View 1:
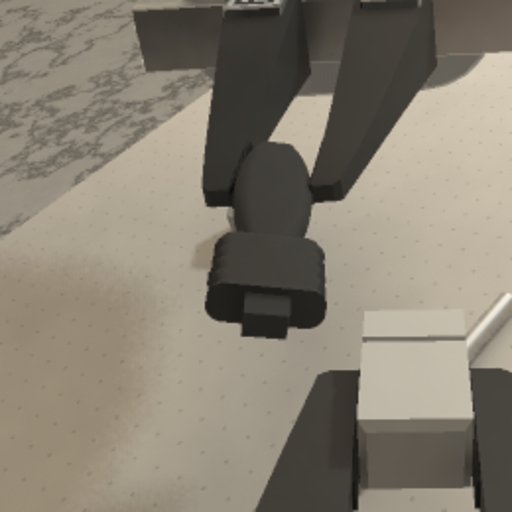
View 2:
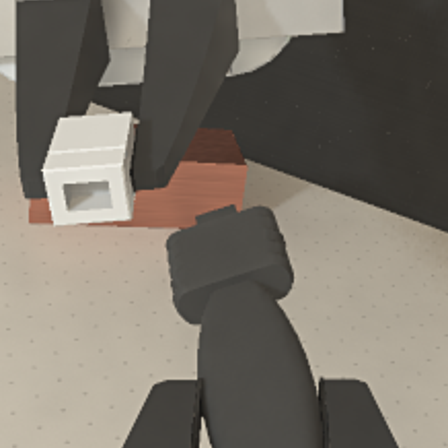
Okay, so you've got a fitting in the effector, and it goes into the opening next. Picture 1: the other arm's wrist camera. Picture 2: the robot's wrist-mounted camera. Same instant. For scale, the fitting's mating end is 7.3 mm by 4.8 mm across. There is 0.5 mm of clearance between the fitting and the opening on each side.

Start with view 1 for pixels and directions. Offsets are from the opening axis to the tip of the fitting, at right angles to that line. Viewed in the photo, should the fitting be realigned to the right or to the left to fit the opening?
Right
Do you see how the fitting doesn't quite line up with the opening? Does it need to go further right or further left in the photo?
It needs to go further right.
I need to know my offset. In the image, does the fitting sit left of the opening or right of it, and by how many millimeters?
Left of it, 23 mm
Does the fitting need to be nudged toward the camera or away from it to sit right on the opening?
Toward it
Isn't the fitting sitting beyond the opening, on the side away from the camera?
Yes
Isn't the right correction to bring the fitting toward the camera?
Yes
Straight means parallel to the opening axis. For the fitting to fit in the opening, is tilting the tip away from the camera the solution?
Yes
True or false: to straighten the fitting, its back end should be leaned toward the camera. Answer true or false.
true
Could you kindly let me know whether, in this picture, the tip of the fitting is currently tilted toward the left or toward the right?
The tip is tilted toward the right.
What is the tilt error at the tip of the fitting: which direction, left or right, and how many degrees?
Right, 6°
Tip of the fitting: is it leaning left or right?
Right.
